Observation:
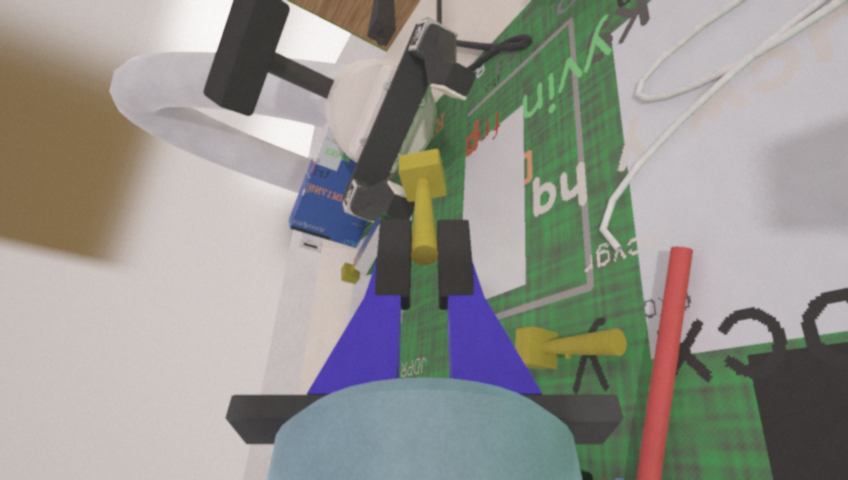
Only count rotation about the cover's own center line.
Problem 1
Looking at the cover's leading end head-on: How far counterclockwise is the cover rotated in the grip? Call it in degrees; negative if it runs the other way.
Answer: -12
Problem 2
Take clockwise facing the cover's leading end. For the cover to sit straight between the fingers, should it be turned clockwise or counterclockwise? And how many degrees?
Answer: counterclockwise, 12 degrees
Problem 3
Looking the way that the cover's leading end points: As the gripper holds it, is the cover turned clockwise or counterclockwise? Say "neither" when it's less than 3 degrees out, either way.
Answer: counterclockwise
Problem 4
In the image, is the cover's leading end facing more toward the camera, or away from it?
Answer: away
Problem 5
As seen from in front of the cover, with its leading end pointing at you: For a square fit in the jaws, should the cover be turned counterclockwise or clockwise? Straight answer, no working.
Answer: counterclockwise
